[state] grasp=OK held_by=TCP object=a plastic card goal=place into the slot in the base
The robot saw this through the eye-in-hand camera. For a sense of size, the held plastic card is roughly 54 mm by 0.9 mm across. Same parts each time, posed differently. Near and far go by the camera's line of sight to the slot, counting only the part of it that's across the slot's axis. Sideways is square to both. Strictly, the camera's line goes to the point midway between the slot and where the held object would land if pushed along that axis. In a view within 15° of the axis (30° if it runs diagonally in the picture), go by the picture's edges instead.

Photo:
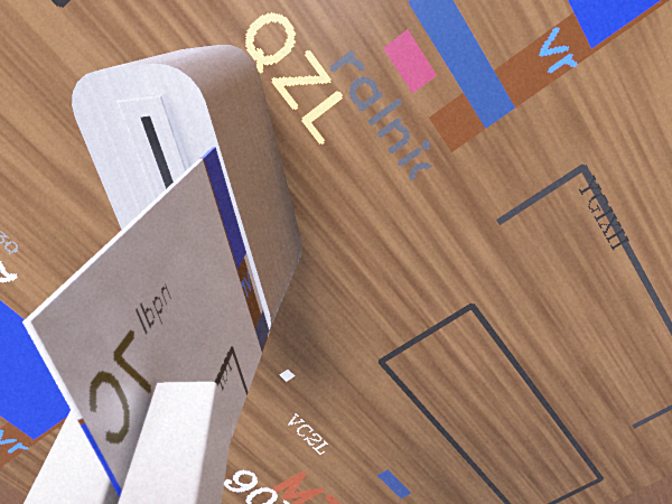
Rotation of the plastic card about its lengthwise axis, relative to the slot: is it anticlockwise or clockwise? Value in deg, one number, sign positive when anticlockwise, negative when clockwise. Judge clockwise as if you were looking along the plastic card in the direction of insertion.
-1
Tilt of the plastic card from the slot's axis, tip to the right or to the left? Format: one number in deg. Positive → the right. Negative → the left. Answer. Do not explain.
-1
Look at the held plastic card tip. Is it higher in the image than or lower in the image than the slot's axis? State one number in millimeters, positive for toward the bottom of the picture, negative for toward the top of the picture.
4
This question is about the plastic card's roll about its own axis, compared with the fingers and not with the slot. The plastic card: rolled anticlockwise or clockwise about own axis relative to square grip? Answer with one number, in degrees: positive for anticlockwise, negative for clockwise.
5
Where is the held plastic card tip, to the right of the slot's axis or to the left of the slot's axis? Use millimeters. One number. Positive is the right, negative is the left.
19
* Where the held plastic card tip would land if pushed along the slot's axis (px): x=253, y=233

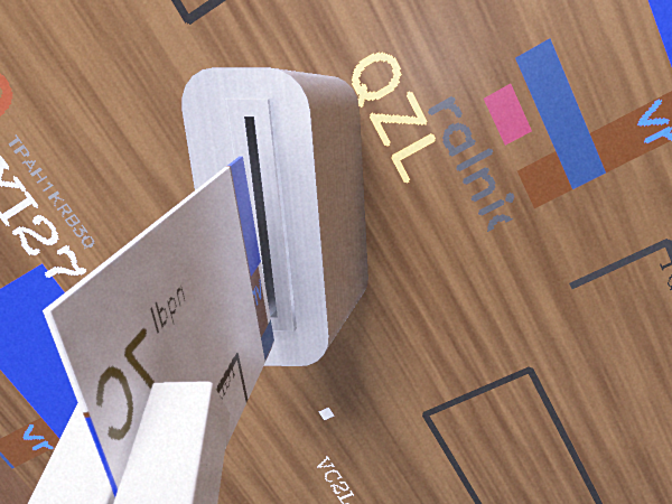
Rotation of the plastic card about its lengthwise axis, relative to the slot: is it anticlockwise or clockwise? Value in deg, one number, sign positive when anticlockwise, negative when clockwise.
0
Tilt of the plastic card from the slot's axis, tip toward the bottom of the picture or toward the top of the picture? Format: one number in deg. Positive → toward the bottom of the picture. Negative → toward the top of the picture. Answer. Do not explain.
-9
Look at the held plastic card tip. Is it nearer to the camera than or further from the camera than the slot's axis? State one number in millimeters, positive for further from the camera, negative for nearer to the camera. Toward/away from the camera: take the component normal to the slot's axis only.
4
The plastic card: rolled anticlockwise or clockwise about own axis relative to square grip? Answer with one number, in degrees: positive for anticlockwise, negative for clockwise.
0
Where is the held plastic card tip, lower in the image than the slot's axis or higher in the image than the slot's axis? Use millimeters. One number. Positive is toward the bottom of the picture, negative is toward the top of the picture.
7
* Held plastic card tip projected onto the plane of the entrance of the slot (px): x=265, y=251
